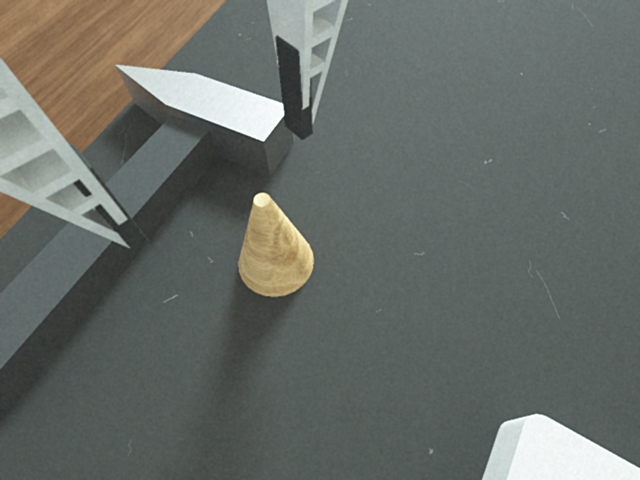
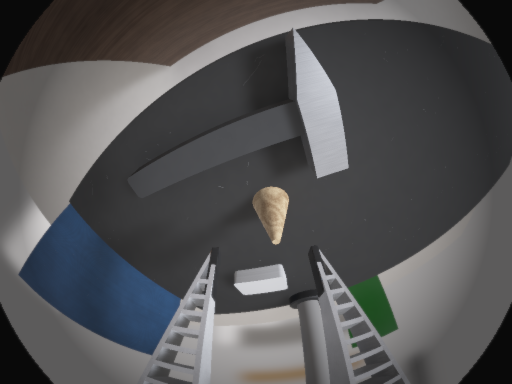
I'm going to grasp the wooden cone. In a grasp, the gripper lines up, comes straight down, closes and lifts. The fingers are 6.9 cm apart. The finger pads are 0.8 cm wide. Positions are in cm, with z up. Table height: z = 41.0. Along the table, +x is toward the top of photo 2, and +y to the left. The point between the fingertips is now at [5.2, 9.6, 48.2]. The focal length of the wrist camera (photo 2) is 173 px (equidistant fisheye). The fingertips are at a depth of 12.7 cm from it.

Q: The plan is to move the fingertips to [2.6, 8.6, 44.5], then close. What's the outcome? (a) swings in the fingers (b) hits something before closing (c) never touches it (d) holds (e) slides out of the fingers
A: c

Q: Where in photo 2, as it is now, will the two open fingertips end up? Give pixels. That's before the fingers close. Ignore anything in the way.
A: [238, 237] and [305, 236]

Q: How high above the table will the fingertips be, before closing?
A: 3.5 cm

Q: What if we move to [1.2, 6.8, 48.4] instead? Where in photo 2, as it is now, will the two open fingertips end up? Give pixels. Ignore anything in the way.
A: [257, 277] and [327, 272]

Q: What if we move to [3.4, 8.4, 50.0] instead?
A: [237, 282] and [322, 277]
